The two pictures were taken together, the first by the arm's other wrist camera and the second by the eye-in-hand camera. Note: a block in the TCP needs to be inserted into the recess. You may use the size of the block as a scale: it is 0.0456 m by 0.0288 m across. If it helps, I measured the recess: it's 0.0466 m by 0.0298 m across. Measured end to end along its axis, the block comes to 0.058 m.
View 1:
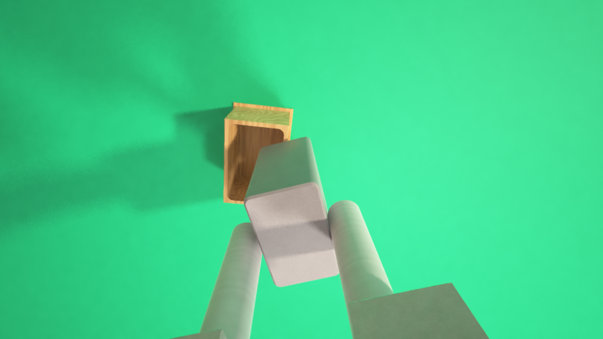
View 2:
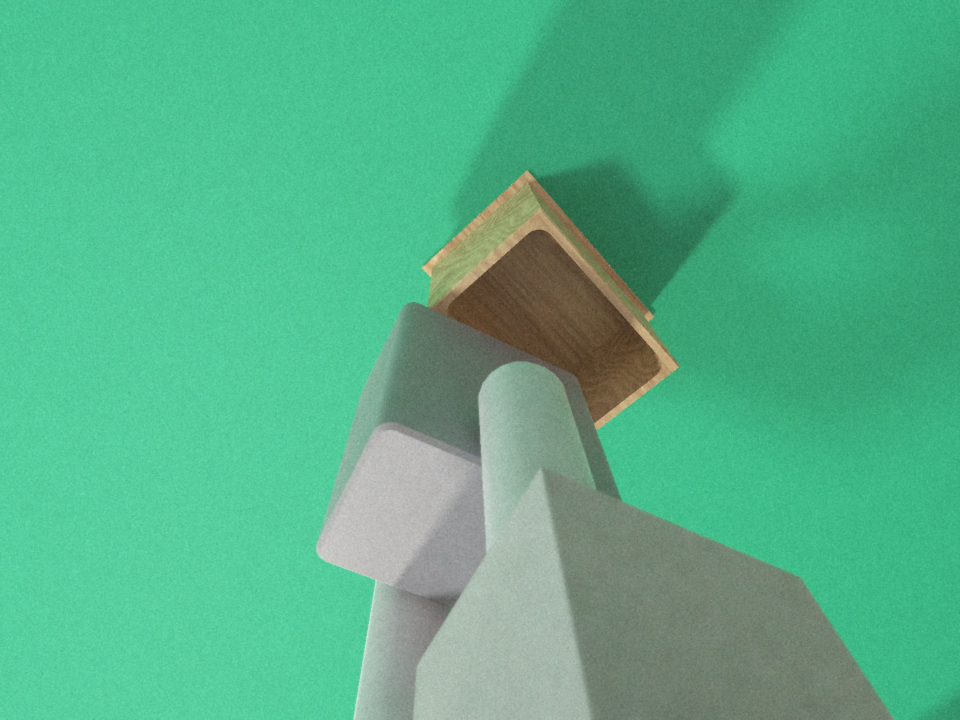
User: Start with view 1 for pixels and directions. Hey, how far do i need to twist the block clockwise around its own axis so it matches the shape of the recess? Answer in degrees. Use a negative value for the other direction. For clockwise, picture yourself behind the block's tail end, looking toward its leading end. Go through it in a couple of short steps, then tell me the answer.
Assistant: Across its leading end, its midline runs from (271, 183) to (317, 172)
Matched to the recess, that would run from (270, 175) to (317, 180)
So it's rolled about 21° anticlockwise
Final answer: 21
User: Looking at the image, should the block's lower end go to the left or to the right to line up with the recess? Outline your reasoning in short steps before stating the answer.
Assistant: Leading end at (294, 177), recess at (254, 166)
Gap along the axis ≈ 0.2 mm
Pushed straight in, it lands at (294, 177)
Its miss has a component of 41.1 px to the right
Scale that way ≈ 1.76 px/mm
Offset = 41.1 / 1.76 = 23.4 mm
Final answer: Left
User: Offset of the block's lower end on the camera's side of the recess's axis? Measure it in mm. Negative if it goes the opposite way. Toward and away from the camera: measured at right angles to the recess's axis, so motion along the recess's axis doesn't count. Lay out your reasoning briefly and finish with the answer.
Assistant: View 1: leading end at (294, 177), recess at (254, 166)
View 2: leading end at (469, 388), recess at (556, 339)
Let g be the gap along the axis, d the offset away from view 1's camera, and s the offset to the right in view 1
s ≈ 23.4 mm
In view 1 it looks -0.6 mm out along the axis: 0.41 g + 0.9 d - 0.16 s = -0.6
In view 2 it looks 4.2 mm out along the axis: 0.39 g - 0.87 d + 0.31 s = 4.2
Solving: g = 0.0 mm, d = 3.5 mm
Final answer: -3.5
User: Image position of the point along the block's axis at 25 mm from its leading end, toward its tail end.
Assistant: (294, 199)
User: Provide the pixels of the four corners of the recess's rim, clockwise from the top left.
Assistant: (228, 123), (284, 129), (277, 204), (227, 199)
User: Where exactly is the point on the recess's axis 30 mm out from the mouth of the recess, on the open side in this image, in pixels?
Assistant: (246, 191)
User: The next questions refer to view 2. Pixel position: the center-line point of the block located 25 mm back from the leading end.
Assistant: (471, 441)
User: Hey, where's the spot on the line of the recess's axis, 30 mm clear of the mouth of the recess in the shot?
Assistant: (576, 397)
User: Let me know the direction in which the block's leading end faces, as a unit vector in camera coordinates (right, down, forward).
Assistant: [-0.03, -0.40, 0.92]
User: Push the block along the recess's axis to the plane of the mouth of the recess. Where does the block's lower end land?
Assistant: (469, 388)
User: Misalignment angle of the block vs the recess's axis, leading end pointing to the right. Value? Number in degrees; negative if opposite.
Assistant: 0
